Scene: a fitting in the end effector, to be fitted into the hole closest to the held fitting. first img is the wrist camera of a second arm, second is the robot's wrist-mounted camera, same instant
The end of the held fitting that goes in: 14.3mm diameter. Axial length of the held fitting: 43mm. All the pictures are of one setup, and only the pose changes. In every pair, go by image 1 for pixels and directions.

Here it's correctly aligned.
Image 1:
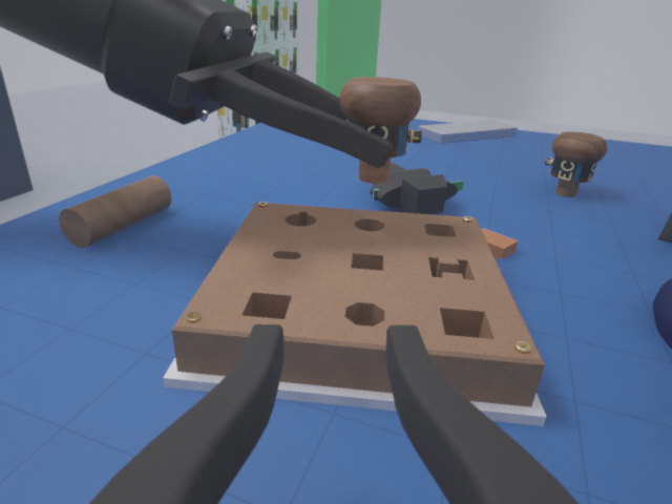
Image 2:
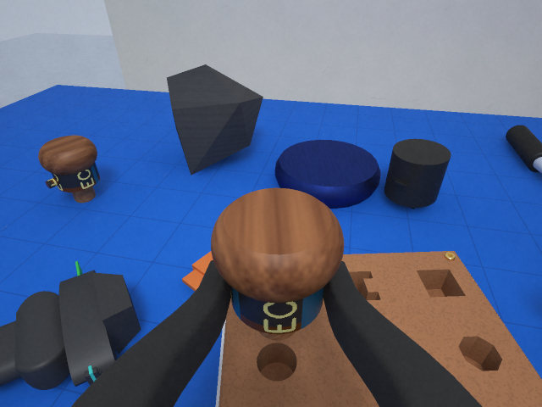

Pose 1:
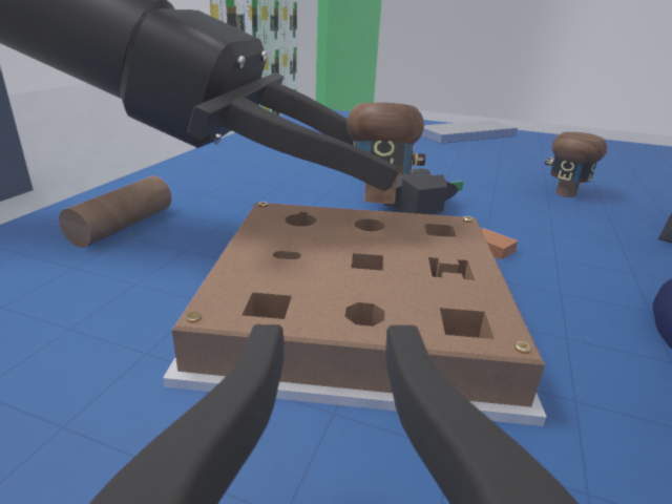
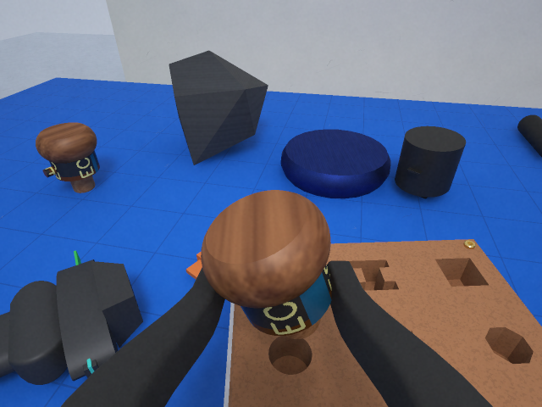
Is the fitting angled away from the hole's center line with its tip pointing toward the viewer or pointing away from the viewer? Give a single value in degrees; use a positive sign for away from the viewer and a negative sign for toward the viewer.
-18
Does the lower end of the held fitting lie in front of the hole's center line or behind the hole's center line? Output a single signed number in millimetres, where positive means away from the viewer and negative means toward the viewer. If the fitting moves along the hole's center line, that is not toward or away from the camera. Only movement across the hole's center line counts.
-3.1
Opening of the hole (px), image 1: (369, 224)

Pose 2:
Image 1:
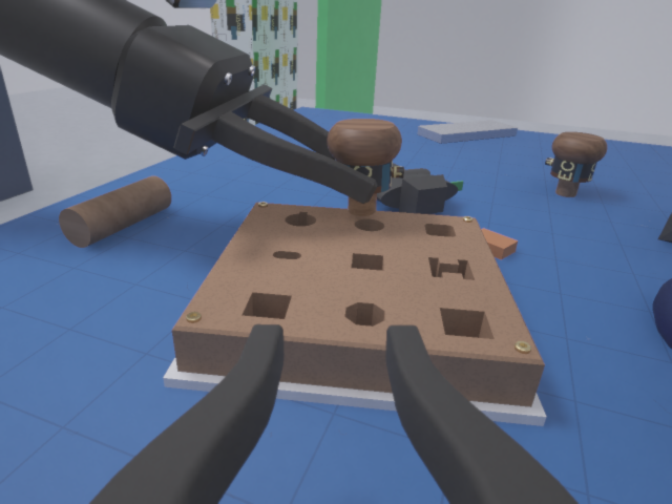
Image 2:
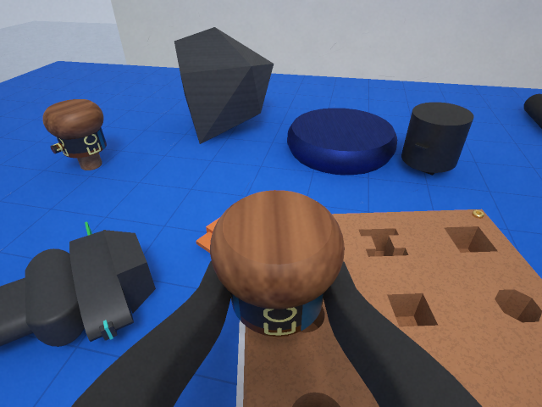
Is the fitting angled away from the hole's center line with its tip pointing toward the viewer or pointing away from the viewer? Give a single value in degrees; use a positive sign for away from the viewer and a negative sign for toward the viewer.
0
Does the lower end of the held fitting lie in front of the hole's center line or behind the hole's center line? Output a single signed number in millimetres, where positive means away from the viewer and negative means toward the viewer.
+9.3
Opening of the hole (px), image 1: (369, 224)
